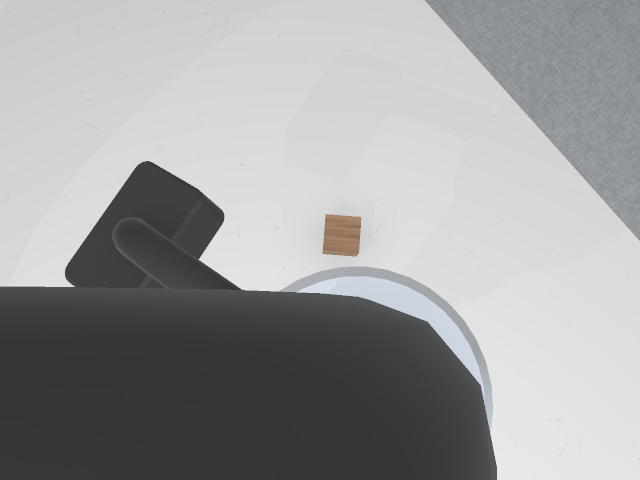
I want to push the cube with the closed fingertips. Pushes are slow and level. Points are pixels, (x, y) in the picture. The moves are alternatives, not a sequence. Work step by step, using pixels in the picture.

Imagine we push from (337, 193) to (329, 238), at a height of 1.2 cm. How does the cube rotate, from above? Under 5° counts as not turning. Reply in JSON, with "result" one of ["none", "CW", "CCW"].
Center of mass: (341, 235)
Looking along the push, its line passes 0.8 cm right of the center of mass.
Pushing on the right turns it counterclockwise.
Answer: {"result": "CCW"}

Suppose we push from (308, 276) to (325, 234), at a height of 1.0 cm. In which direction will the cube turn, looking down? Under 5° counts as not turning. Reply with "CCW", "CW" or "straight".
Center of mass: (341, 235)
Looking along the push, its line passes 1.2 cm left of the center of mass.
Pushing on the left turns it clockwise.
Answer: CW

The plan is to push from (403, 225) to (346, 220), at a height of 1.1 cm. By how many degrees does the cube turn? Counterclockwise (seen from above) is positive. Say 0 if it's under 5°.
Center of mass: (341, 235)
Looking along the push, its line passes 1.2 cm right of the center of mass.
Pushing on the right turns it counterclockwise.
Answer: 47
